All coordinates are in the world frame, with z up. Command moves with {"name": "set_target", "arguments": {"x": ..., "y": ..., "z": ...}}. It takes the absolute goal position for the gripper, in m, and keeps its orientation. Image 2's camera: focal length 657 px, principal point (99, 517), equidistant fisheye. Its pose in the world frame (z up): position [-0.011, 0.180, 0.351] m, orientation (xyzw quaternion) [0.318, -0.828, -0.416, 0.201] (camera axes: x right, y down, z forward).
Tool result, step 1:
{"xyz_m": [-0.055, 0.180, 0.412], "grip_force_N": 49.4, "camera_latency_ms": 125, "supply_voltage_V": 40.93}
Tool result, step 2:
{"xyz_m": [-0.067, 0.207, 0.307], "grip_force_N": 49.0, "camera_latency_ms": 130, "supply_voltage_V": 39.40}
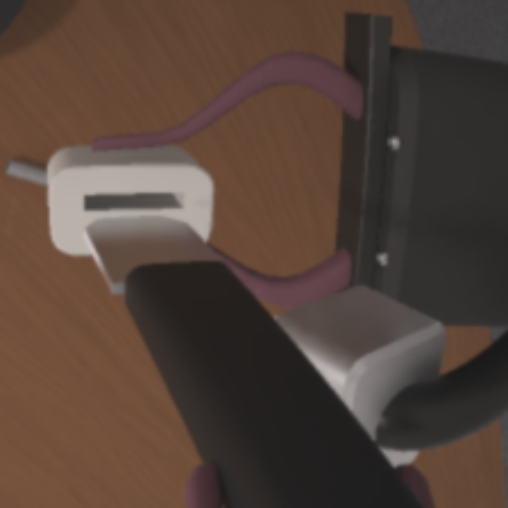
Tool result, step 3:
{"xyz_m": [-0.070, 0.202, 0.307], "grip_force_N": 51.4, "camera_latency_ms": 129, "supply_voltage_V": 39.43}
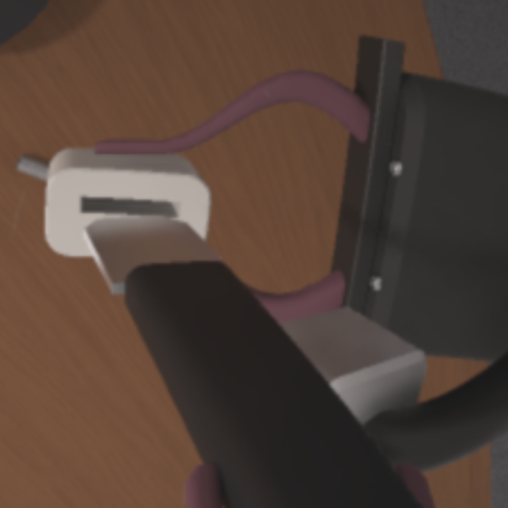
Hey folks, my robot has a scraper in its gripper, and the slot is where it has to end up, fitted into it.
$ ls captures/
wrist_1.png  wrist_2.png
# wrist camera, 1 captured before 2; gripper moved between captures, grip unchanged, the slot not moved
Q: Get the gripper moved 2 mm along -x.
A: {"name": "set_target", "arguments": {"x": -0.072, "y": 0.202, "z": 0.307}}
